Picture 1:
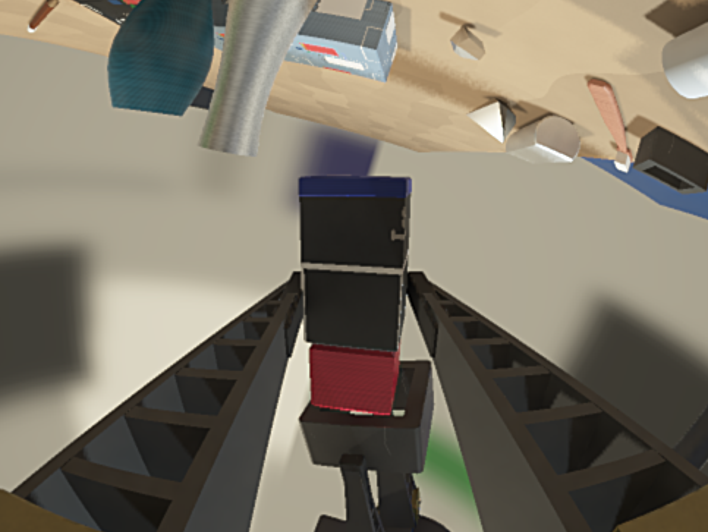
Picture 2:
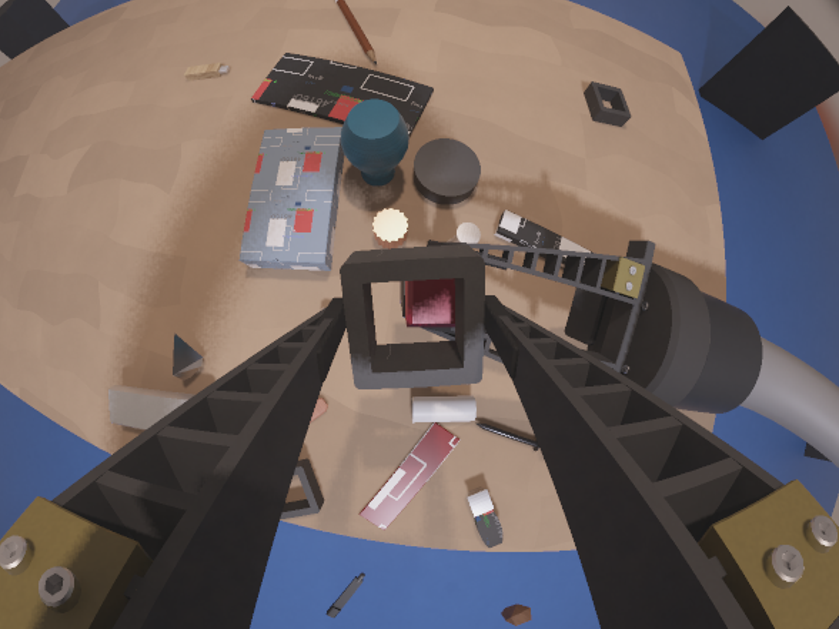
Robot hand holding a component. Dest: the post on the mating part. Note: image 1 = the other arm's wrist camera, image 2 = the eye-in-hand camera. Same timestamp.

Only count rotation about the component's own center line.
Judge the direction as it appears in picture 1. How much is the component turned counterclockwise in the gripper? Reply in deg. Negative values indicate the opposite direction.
-2
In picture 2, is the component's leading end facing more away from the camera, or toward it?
away
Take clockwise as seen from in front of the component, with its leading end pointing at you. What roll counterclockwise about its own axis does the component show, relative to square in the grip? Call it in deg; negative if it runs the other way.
-2
